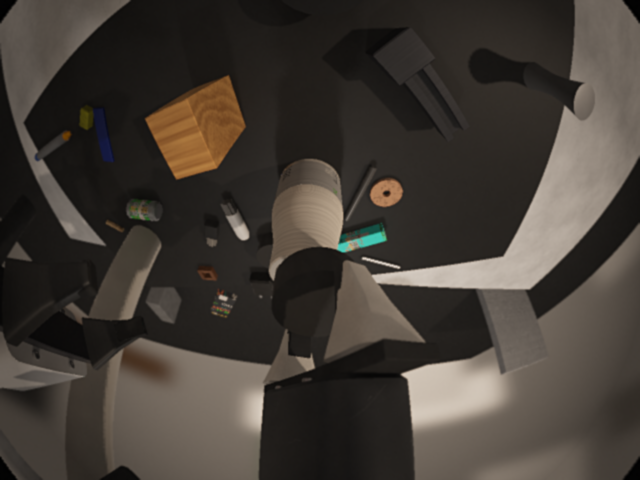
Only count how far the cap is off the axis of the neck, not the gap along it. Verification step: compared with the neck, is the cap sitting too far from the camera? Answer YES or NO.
NO
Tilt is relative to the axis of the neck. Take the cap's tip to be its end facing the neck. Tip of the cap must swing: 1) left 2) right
2
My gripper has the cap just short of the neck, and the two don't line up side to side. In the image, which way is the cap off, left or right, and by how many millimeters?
Right, 8.7 mm
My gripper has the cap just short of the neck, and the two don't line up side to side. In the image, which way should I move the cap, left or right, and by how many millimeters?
Left, 8.7 mm
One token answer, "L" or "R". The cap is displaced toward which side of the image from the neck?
R
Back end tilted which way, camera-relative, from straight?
Toward the camera.
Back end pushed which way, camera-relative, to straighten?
Away from the camera.
